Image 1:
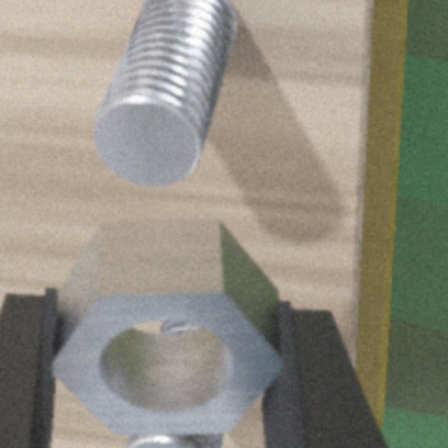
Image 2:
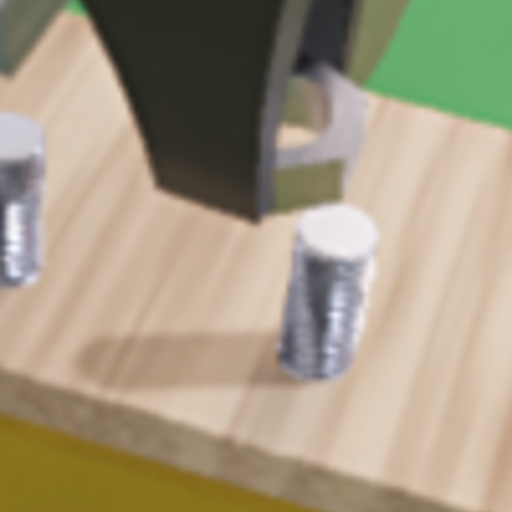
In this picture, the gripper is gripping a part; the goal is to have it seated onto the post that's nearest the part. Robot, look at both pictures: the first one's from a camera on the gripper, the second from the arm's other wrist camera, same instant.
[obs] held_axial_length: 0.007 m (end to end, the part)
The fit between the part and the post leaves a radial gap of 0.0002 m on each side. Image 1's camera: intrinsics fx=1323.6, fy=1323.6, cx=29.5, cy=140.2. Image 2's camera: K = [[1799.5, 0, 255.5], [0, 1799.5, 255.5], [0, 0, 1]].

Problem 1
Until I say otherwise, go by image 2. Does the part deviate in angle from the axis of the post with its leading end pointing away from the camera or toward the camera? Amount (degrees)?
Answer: away, 11°
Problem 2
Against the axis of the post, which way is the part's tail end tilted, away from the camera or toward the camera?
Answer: toward
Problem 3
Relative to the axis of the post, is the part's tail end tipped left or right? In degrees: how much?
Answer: left, 5°
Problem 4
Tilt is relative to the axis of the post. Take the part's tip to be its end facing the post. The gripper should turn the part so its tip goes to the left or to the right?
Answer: So the tip goes to the left.
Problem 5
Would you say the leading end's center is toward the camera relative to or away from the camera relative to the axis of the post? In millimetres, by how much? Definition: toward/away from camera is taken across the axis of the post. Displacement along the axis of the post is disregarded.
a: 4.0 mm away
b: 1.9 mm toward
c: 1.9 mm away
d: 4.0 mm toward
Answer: b
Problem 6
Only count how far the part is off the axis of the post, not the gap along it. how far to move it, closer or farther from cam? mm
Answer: farther, 1.9 mm
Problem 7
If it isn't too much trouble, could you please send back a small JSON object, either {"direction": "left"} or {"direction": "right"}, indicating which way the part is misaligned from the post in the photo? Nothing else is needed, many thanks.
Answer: {"direction": "left"}
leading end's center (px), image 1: x=165, y=290
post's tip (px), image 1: x=145, y=144
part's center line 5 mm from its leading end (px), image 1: x=165, y=346
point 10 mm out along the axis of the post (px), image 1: x=113, y=235
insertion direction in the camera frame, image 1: [0.27, -0.57, 0.77]
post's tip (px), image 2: x=337, y=229
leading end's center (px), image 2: x=285, y=160
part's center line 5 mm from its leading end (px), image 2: x=286, y=123
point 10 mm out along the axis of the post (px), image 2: x=352, y=147
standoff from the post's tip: 8.7 mm
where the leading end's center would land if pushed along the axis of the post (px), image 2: x=274, y=232
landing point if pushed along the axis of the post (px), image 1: x=188, y=209
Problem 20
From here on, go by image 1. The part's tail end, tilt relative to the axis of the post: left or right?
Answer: right
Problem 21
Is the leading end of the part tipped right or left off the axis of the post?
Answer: left
